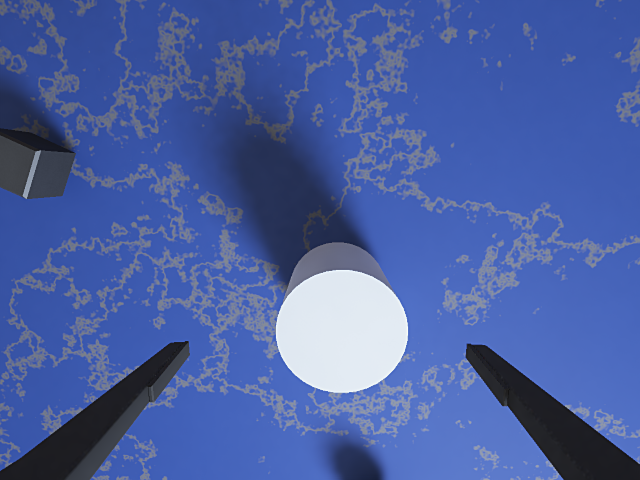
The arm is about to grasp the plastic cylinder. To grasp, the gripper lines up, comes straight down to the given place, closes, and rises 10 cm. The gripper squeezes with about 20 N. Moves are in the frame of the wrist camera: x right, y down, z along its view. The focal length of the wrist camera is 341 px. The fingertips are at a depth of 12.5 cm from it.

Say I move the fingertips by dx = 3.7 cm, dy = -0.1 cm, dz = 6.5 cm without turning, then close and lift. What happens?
A finger hits the plastic cylinder on the way in.

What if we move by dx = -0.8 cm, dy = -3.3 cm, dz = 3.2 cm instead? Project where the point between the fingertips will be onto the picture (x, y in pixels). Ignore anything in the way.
(307, 254)

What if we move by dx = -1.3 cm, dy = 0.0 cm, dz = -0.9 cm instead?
(287, 357)
